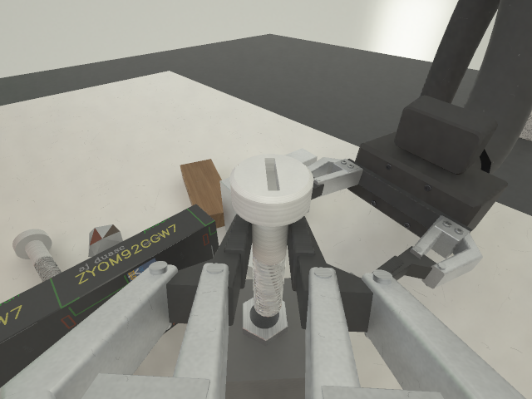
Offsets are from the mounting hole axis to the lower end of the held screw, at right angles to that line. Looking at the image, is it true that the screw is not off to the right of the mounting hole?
No
